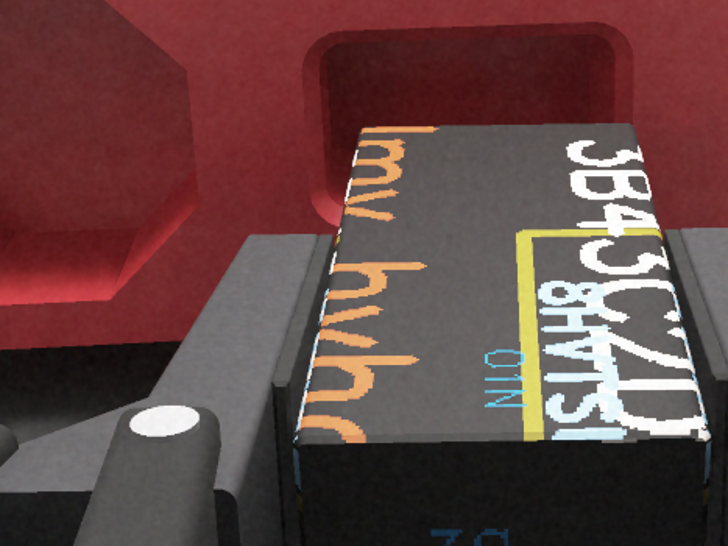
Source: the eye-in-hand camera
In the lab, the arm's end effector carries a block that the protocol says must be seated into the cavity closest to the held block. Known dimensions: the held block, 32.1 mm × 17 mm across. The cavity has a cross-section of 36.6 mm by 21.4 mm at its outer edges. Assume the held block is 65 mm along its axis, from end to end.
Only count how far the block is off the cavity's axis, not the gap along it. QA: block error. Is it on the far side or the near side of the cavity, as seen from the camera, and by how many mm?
Far side, 5.2 mm
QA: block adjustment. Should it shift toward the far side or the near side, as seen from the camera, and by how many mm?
Near side, 5.2 mm
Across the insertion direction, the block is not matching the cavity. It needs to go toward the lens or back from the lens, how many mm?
Toward the lens, 5.2 mm.
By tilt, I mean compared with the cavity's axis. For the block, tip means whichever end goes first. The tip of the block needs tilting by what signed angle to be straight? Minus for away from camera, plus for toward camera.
-3°
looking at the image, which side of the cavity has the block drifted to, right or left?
right
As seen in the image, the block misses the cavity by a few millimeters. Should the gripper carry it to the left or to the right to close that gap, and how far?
To the left, 1.5 mm
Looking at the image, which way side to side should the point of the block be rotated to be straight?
Left
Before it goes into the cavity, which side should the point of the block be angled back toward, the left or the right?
It should be angled back toward the left.
